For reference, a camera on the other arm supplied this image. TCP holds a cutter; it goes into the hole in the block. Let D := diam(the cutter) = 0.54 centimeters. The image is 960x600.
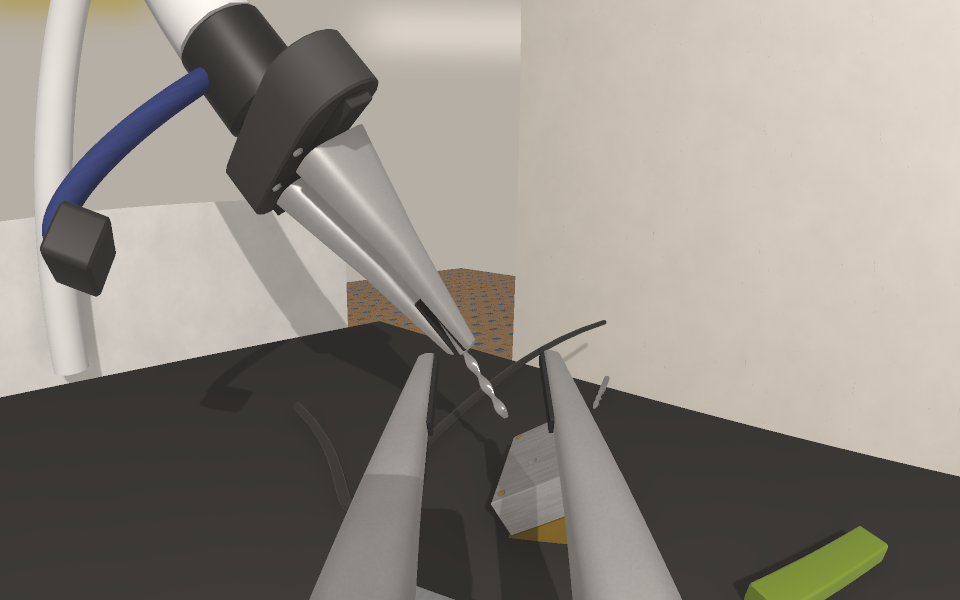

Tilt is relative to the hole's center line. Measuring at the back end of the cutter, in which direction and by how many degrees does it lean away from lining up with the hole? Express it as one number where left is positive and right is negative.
+2°
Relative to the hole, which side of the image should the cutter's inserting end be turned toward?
Left
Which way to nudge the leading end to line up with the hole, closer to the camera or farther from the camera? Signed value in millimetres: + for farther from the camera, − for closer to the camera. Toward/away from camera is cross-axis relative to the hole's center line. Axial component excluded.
0
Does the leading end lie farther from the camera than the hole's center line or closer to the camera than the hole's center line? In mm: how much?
0 mm
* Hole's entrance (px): [532, 461]
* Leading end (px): [505, 416]
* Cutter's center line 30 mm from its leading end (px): [474, 368]
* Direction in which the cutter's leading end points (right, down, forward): [0.53, 0.85, 0.03]
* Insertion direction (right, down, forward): [0.50, 0.86, 0.08]
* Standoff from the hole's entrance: 29 mm
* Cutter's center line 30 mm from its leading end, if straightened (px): [476, 367]
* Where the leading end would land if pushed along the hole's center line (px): [532, 461]
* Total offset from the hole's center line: 0 mm
